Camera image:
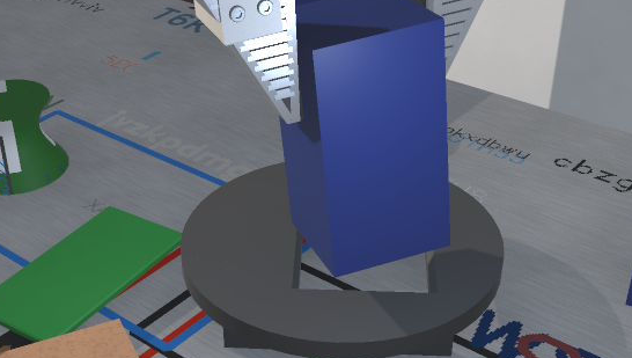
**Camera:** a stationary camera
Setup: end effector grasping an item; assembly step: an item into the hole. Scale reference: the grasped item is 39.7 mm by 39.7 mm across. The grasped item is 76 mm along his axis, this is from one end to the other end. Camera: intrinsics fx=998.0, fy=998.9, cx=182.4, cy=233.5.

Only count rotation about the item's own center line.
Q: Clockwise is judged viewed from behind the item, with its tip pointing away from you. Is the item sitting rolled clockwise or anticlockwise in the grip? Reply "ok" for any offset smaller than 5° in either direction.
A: ok
